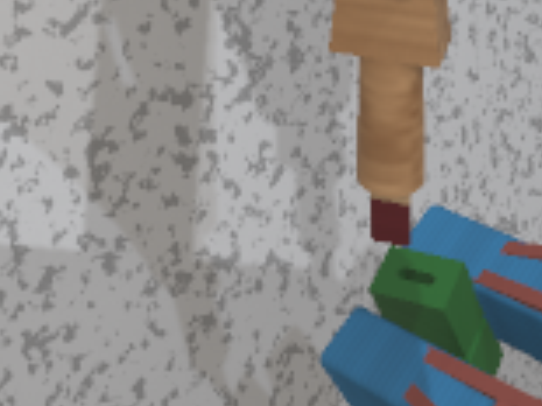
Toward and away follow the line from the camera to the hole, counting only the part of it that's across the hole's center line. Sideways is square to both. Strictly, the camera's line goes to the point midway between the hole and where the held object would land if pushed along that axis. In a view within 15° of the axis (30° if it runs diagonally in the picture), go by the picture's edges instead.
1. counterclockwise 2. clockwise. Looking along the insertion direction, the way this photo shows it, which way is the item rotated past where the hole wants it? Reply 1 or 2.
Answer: 1
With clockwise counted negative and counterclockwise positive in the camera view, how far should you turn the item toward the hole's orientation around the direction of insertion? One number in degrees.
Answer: -11°
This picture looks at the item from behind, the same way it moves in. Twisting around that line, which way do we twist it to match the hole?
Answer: Clockwise.
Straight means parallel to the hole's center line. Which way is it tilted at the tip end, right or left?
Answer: left
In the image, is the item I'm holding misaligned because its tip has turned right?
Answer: No
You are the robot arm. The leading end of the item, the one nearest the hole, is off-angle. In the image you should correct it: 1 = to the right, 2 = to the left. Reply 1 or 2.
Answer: 1
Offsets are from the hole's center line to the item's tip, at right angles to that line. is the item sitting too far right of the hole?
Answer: no
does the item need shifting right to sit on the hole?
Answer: yes
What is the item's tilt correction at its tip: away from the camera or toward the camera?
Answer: The tip needs 3° away from the camera.
